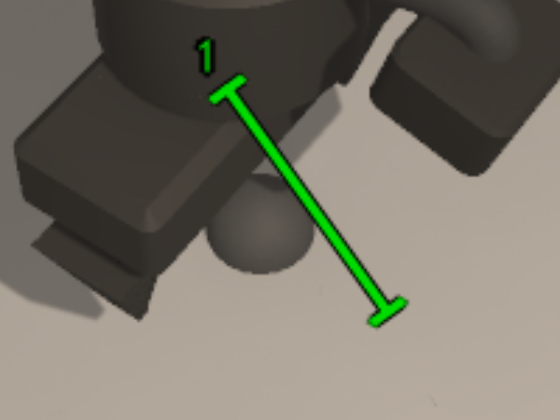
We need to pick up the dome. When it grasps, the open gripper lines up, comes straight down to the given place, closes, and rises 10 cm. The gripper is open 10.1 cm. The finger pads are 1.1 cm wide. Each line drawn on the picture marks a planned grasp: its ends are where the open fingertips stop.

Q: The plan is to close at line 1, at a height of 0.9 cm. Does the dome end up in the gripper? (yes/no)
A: no
